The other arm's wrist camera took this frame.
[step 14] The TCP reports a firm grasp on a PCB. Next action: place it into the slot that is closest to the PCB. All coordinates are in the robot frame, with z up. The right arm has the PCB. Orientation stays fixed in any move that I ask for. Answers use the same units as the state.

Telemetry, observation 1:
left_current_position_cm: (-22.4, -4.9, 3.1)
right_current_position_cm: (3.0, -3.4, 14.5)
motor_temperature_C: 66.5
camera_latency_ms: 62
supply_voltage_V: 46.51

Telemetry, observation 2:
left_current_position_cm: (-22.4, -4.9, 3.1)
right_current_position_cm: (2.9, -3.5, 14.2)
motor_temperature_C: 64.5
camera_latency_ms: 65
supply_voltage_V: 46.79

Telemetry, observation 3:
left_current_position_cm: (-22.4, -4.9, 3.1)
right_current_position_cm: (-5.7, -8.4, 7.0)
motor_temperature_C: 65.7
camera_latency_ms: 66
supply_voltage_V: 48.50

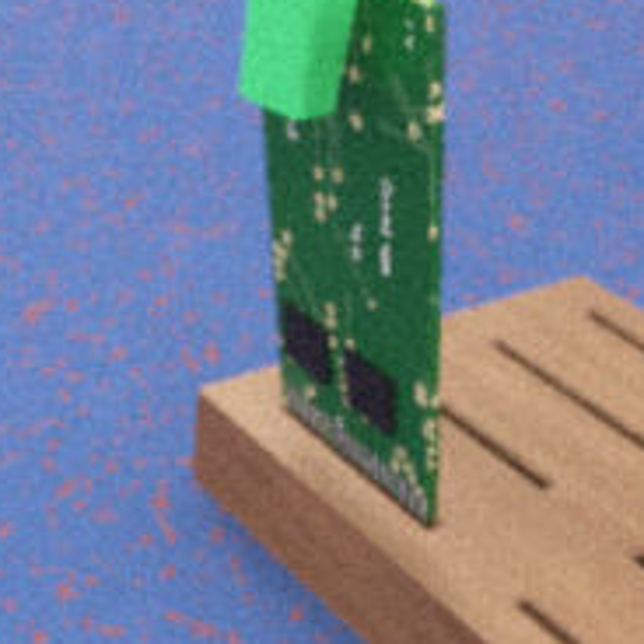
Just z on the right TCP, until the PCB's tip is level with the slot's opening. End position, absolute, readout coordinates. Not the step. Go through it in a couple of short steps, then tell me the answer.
Now at (-5.7, -8.4, 7.0)
Move by (0.0, 0.0, -0.5)
x: -5.7 + 0.0 = -5.7
y: -8.4 + 0.0 = -8.4
z: 7.0 - 0.5 = 6.5
Final answer: (-5.7, -8.4, 6.5)
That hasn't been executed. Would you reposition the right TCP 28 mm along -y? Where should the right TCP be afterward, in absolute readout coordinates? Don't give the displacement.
(-5.7, -11.2, 7.0)
